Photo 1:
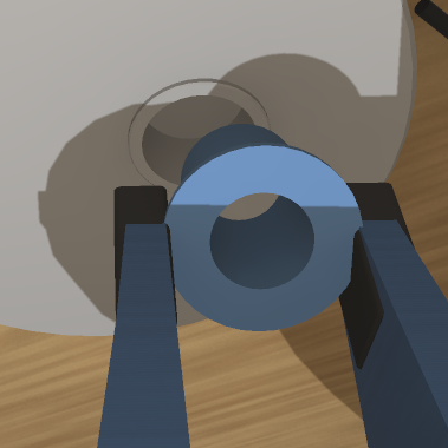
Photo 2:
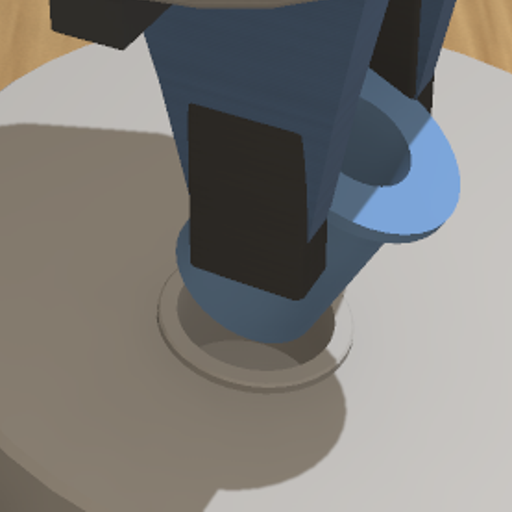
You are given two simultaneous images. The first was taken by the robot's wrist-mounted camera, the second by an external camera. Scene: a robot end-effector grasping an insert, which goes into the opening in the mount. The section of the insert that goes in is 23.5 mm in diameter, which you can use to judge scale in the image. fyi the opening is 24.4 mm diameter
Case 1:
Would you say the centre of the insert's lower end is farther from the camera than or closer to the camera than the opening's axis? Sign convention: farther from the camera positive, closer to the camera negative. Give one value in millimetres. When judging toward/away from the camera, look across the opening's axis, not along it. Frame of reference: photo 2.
-6.4

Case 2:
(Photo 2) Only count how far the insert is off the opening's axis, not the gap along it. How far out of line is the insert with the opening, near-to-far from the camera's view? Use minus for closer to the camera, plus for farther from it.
-6.4 mm

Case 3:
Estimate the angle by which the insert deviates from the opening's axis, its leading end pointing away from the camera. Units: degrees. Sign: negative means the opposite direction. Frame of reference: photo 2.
5.2

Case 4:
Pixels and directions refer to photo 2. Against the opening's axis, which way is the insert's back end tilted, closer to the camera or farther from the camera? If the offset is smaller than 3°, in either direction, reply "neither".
Closer

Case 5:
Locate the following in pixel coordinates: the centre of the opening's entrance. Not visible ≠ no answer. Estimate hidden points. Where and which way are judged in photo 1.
(199, 143)

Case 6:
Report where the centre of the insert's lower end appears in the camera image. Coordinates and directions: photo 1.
(240, 181)

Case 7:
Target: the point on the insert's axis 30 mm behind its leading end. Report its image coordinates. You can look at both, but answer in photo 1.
(260, 237)

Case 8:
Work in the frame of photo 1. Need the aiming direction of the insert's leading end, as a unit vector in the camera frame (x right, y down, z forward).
[0.04, -0.28, 0.96]

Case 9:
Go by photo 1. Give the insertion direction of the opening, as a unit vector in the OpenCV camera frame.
[-0.02, -0.63, 0.78]

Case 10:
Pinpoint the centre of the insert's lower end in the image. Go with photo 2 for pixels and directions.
(248, 274)

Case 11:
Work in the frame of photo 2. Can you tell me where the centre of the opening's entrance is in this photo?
(255, 312)

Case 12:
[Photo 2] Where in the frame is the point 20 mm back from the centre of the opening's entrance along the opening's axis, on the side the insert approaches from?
(270, 212)

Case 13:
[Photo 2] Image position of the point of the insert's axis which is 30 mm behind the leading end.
(350, 146)

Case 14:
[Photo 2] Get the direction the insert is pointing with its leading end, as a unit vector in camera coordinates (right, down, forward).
[-0.40, 0.67, 0.63]

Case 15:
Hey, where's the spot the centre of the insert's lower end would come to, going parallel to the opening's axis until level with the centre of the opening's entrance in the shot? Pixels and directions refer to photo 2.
(238, 339)

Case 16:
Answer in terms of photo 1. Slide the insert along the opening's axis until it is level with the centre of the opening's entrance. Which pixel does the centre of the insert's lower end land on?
(231, 141)

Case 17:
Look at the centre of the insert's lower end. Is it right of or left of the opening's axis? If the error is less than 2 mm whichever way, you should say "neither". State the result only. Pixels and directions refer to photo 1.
Right

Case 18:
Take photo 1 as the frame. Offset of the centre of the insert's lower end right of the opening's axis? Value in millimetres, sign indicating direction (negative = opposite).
6.7

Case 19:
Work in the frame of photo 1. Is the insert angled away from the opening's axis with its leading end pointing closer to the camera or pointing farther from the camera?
Farther

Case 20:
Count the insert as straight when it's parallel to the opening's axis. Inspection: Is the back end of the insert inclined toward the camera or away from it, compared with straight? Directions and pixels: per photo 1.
The back end is inclined 22.5° toward the camera.
